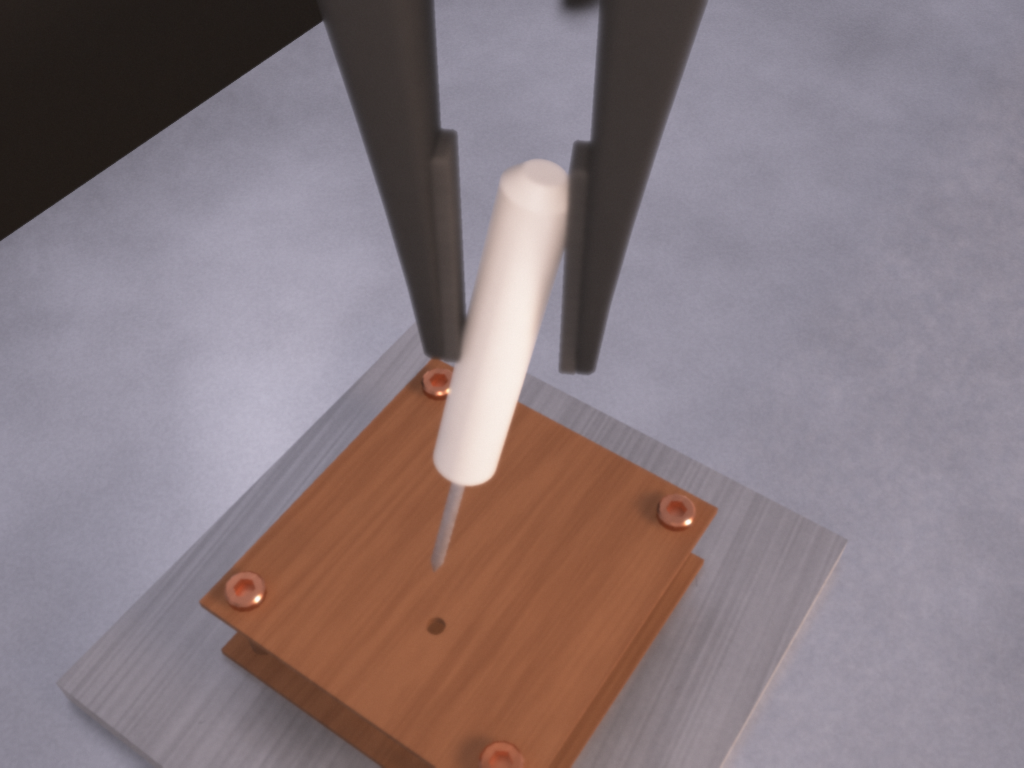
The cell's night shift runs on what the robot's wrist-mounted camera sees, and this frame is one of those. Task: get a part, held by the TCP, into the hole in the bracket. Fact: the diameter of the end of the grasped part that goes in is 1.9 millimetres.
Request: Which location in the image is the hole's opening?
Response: (435, 626)

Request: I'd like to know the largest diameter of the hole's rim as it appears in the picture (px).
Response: 19

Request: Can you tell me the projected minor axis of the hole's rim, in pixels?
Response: 17

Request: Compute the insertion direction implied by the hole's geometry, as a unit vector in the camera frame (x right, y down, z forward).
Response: [0.00, 0.63, 0.77]

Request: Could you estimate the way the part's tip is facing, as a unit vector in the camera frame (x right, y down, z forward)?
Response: [-0.20, 0.68, 0.71]

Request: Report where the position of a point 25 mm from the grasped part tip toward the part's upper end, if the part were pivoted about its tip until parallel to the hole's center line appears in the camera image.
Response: (424, 479)

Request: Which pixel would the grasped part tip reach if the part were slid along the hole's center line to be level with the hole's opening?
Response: (438, 612)

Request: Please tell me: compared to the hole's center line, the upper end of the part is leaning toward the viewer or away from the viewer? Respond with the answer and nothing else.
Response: Away

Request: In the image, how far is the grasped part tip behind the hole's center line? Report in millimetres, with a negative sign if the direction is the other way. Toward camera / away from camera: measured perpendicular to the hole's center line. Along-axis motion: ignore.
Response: 2.4

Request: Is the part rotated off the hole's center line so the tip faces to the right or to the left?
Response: Left

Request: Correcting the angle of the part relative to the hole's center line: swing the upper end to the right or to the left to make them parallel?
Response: Left
